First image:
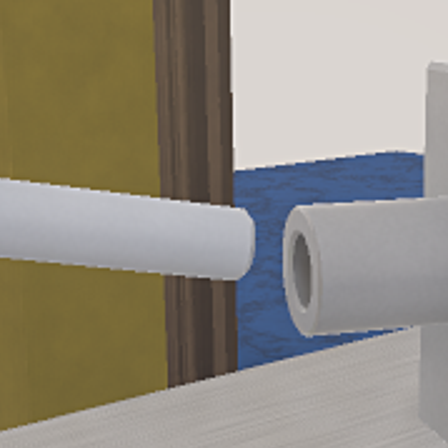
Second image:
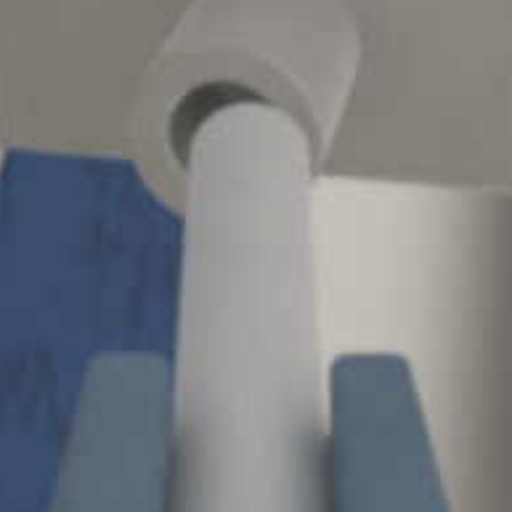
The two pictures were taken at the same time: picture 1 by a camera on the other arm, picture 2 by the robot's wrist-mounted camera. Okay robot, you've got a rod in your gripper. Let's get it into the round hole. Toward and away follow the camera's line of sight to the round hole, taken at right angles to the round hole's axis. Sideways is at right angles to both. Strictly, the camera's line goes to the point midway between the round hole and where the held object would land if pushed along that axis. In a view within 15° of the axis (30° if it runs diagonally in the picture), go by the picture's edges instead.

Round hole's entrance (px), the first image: (299, 271)
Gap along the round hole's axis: 6.7 mm
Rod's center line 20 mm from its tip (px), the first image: (94, 228)
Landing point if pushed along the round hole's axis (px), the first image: (294, 242)
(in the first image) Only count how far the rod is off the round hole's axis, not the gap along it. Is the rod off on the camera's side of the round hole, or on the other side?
the other side
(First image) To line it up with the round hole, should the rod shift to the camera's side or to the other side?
the camera's side
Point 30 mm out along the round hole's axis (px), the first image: (68, 288)
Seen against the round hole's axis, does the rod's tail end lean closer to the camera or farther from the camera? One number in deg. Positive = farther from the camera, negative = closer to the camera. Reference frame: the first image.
-7
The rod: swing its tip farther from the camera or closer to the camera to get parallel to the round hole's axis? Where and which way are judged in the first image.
Closer
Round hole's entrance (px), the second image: (223, 139)
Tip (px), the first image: (245, 245)
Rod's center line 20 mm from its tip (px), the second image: (249, 293)
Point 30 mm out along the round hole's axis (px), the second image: (134, 318)
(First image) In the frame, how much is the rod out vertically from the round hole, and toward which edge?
3.9 mm, toward the top edge
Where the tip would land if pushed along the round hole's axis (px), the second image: (264, 117)
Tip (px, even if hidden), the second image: (249, 150)
